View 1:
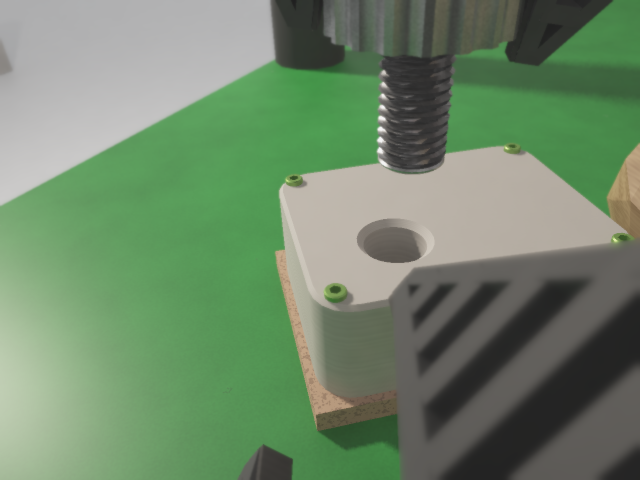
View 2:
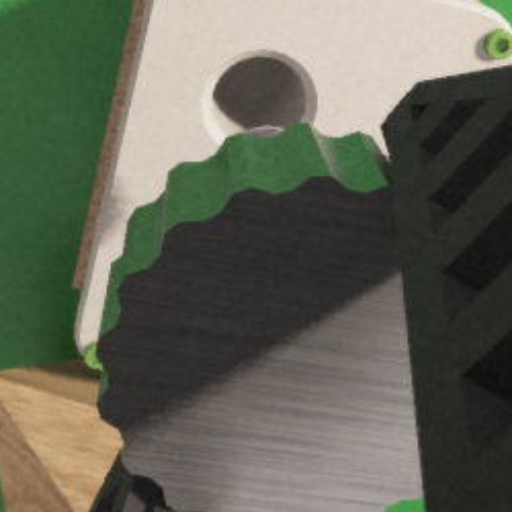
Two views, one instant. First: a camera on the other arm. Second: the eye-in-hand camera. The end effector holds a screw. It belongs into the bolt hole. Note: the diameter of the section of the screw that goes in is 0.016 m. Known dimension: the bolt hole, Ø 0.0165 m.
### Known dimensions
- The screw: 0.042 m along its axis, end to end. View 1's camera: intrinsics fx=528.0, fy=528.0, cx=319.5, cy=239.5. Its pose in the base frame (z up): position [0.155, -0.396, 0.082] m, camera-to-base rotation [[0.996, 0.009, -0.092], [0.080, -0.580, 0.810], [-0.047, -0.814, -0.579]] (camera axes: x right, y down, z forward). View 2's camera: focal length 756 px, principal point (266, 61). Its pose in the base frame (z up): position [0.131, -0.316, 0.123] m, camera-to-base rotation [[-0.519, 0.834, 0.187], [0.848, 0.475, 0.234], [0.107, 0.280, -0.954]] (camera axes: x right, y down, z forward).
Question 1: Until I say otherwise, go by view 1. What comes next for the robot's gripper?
Shift the screw 2.8 mm to the left. Then push it straight in.
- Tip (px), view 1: (410, 159)
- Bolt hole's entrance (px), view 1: (395, 239)
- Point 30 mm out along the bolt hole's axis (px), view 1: (400, 131)
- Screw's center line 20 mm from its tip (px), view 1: (416, 74)
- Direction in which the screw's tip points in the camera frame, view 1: [0.04, 0.81, 0.58]
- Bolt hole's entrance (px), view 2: (260, 105)
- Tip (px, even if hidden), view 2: (265, 175)
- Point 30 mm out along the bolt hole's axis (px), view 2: (282, 181)
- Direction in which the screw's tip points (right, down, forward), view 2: [-0.10, -0.28, 0.95]
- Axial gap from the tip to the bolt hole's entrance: 23.0 mm
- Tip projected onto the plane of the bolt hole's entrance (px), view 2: (251, 118)
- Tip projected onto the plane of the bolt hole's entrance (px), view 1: (406, 239)

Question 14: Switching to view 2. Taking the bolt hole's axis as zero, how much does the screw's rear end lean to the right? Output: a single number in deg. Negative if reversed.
0
